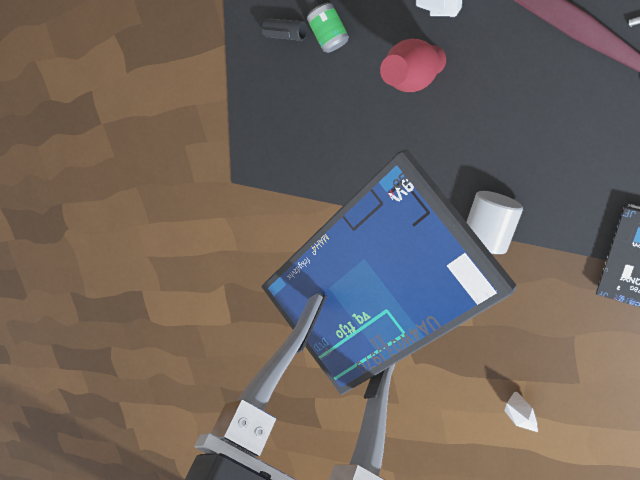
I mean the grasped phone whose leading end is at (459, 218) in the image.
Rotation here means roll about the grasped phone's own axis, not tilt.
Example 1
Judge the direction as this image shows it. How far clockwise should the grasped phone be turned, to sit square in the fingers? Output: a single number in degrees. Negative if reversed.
-28.0

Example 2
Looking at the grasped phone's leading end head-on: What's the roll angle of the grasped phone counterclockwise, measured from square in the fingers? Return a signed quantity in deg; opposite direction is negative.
-28.0
